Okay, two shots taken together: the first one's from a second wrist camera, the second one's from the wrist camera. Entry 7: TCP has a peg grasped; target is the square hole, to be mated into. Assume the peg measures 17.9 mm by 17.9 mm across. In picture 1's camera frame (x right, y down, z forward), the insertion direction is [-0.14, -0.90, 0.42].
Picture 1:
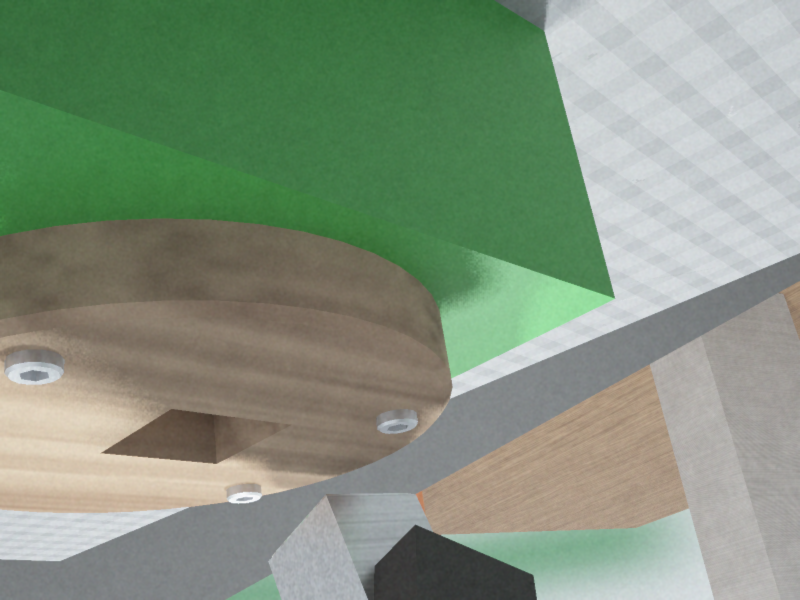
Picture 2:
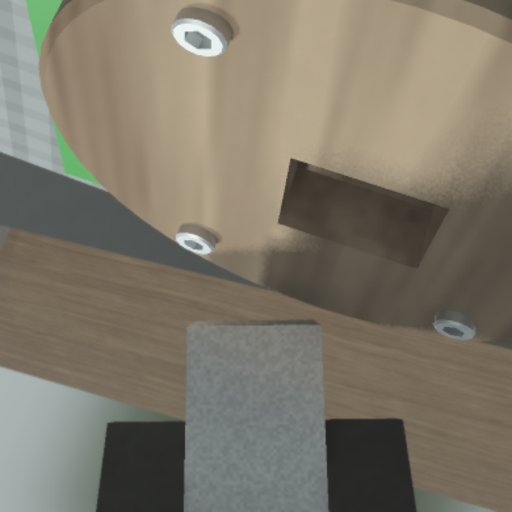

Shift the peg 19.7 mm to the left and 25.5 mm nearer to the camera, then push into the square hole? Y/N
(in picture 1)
No. Tilt the peg's tail end 13° to the left and 14° further from the camera, pivoting on its tip. Roll it 3° clockwise, as seen from its tail end. Then make that move, and slide it straight in.
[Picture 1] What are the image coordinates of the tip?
[340, 522]
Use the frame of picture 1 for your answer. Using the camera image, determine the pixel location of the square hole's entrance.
[196, 439]
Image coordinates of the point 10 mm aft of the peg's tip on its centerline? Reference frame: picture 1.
[363, 578]
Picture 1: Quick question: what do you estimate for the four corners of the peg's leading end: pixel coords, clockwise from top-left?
[326, 494], [405, 492], [353, 547], [274, 552]
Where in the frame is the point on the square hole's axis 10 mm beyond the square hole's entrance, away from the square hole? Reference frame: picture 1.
[200, 512]
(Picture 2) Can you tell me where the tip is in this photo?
[254, 336]
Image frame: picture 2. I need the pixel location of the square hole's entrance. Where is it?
[357, 216]
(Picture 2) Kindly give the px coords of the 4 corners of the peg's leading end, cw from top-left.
[195, 321], [313, 319], [308, 349], [200, 350]
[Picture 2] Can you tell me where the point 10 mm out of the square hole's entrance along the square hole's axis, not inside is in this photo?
[334, 292]
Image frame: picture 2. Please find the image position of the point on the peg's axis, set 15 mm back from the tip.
[255, 445]
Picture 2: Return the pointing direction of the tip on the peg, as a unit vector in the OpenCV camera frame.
[-0.01, -0.89, 0.45]
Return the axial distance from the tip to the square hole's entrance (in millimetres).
8.0
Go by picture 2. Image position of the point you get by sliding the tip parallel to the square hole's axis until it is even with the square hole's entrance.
[271, 285]
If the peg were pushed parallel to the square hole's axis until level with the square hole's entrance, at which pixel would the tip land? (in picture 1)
[334, 473]
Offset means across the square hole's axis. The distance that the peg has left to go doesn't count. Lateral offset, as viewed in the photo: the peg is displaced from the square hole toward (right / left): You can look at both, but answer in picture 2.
Left
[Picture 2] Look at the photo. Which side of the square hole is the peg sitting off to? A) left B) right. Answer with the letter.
A
